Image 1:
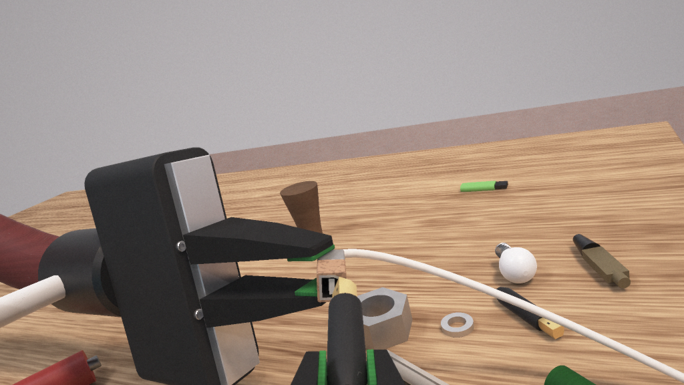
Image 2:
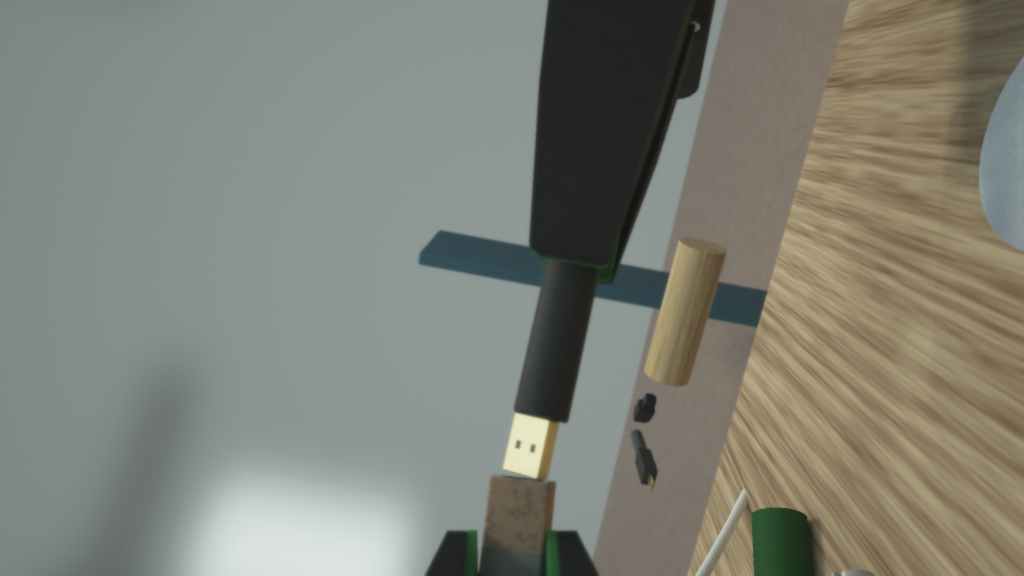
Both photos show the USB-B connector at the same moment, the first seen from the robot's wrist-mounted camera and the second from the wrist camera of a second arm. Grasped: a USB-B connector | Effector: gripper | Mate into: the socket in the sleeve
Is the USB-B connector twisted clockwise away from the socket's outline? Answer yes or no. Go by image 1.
Yes
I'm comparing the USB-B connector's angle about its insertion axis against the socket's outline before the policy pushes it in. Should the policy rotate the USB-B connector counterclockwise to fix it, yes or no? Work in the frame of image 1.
Yes.
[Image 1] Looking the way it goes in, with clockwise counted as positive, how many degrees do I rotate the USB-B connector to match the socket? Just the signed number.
-20
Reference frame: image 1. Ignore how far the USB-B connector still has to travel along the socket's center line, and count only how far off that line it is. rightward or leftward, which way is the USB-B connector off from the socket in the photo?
rightward
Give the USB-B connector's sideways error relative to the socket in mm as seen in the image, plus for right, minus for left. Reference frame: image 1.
+5 mm
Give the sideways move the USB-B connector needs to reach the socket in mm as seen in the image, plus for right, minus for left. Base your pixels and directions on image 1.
-5 mm
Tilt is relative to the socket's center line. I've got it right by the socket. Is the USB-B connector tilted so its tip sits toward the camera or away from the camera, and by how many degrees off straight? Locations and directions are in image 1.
Tip toward the camera, 7°
